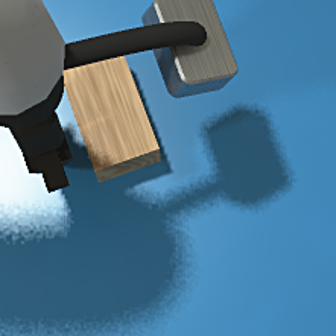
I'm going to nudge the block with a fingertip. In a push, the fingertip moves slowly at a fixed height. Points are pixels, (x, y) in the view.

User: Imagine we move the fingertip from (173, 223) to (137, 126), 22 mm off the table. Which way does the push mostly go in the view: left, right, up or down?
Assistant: up

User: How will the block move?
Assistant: It slides, and turns counterclockwise by about 15° (seen from above).
